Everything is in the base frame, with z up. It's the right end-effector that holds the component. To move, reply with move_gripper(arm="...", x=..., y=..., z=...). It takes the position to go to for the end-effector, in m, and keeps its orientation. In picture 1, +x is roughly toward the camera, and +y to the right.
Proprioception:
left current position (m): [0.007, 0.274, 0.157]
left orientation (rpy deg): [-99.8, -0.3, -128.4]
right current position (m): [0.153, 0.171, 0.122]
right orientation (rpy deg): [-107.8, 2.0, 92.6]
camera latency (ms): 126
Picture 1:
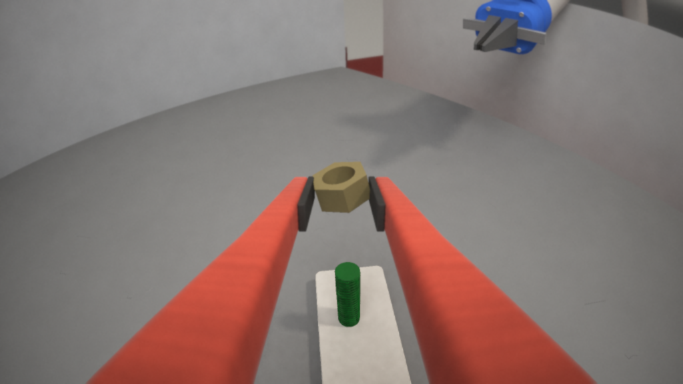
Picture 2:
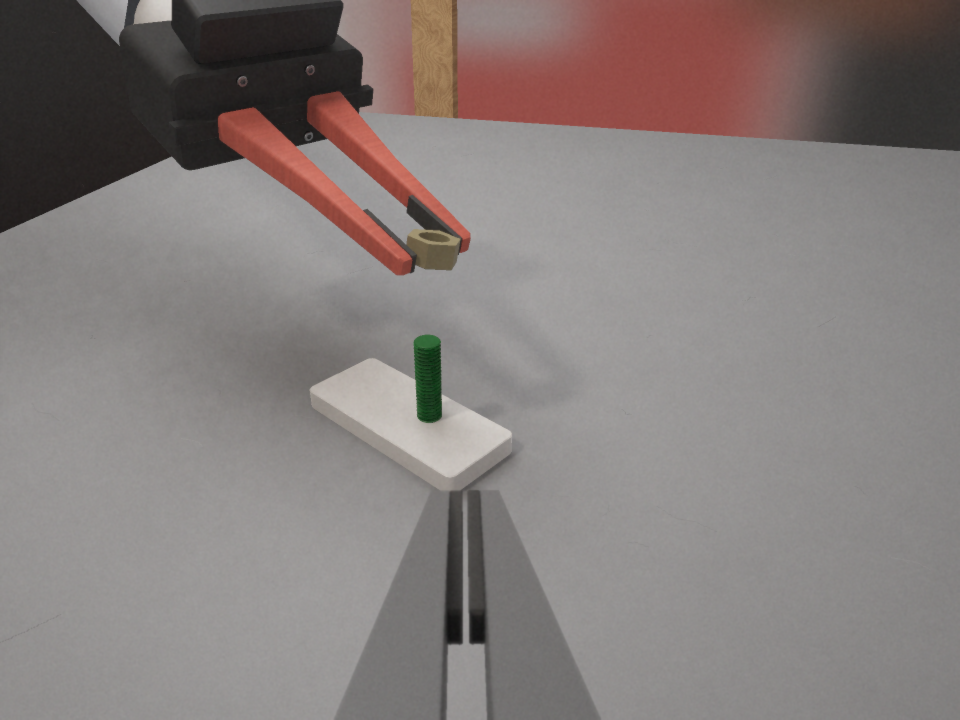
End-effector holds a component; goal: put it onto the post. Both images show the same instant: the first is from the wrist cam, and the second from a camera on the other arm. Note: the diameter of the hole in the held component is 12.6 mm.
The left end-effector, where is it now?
[0.007, 0.274, 0.157]
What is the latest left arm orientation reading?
[-99.8, -0.3, -128.4]
